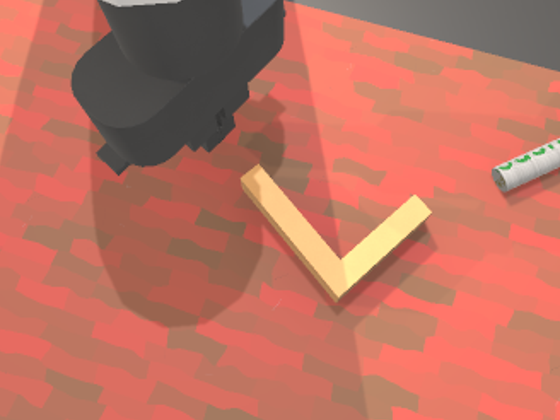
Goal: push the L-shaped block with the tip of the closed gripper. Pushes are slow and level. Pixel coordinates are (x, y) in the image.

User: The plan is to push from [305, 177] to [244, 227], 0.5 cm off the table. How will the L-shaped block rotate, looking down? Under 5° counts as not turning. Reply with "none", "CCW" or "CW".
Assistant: CCW
